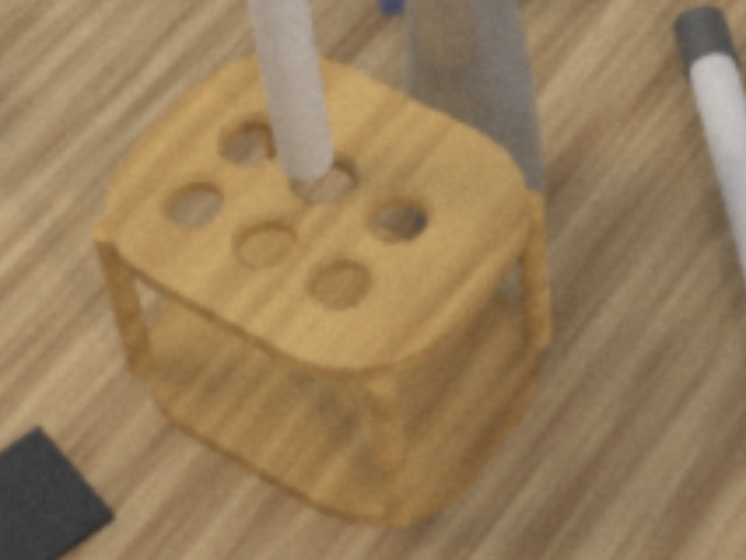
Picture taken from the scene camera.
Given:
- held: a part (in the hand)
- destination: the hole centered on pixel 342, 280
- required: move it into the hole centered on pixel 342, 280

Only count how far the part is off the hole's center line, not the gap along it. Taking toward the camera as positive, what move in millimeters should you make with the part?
23.4 mm

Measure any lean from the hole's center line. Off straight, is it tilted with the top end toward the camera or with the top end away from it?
Top away

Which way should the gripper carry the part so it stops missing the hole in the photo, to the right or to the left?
It should carry it to the right.
